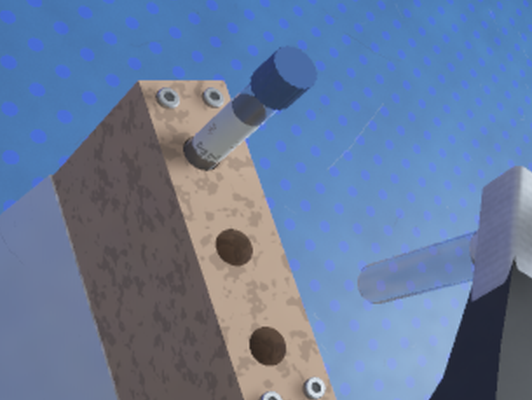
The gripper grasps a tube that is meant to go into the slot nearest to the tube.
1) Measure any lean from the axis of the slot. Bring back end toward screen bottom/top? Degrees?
Toward screen top, 8°

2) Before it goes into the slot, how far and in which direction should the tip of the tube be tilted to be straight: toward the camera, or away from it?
10° toward the camera

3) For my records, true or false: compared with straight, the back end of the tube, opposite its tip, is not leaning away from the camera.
True

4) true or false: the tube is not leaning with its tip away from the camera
false
